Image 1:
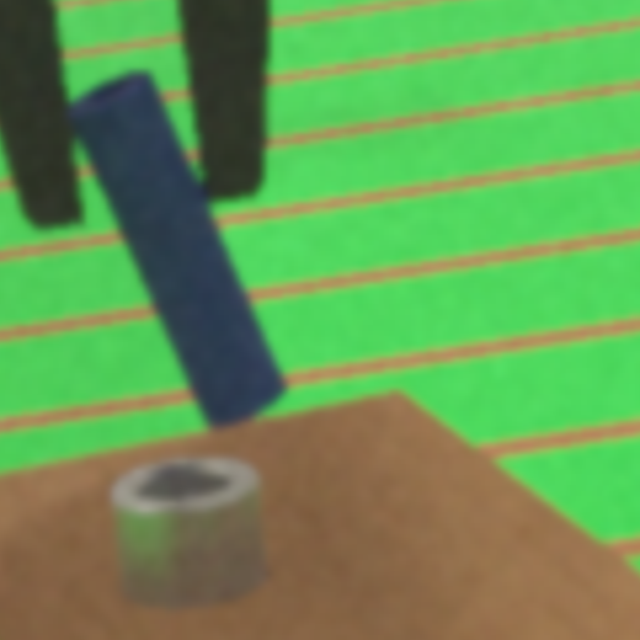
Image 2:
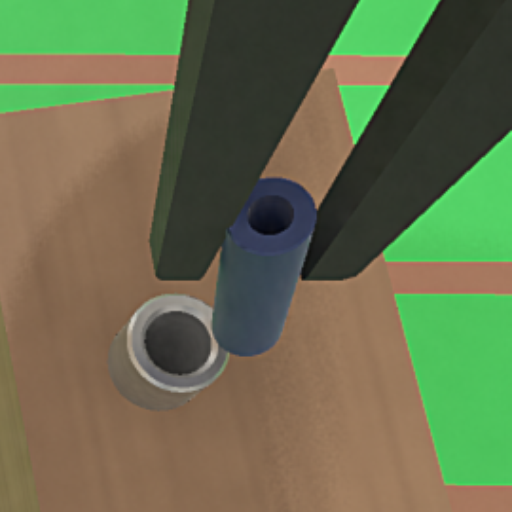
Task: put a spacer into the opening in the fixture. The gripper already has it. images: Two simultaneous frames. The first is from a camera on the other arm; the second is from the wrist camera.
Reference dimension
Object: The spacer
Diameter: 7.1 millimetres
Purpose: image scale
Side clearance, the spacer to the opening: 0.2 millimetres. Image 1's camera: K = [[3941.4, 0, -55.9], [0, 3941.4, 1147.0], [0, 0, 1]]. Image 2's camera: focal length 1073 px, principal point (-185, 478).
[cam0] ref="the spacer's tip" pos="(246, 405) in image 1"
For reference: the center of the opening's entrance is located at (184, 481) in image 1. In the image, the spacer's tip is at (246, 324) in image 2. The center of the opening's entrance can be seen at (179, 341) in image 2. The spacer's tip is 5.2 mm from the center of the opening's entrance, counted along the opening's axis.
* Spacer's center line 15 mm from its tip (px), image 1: (169, 230)
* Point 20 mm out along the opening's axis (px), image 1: (157, 227)
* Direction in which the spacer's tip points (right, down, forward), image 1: [0.42, 0.79, 0.44]
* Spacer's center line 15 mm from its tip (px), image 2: (258, 269)
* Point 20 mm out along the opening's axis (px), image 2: (251, 272)
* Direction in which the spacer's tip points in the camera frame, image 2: [0.30, 0.21, 0.93]
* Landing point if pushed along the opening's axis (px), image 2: (228, 340)
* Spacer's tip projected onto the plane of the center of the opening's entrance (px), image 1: (252, 469)
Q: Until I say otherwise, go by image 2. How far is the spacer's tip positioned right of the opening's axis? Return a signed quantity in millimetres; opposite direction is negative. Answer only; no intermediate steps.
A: +5.4
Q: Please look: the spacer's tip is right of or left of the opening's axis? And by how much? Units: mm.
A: 5.4 mm right
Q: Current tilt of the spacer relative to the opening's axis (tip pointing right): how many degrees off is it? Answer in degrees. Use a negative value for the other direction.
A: +17
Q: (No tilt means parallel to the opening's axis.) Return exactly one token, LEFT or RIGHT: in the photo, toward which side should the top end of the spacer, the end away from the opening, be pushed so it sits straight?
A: RIGHT
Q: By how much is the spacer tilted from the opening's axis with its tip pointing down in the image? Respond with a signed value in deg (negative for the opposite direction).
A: +1
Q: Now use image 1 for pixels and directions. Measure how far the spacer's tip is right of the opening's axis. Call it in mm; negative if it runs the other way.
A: +5.4
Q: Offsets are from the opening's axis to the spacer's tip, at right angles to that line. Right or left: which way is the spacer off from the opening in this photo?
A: It's off to the right.
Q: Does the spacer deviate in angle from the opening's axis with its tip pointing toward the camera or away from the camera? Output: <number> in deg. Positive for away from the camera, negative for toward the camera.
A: +1
